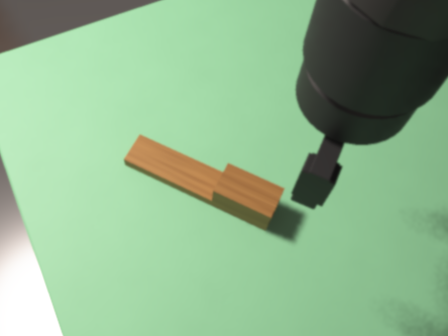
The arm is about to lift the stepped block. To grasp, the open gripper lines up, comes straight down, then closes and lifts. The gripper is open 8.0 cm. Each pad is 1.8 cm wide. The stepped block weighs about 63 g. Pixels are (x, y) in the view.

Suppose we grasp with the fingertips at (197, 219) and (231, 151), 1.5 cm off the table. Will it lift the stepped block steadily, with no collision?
Yes.
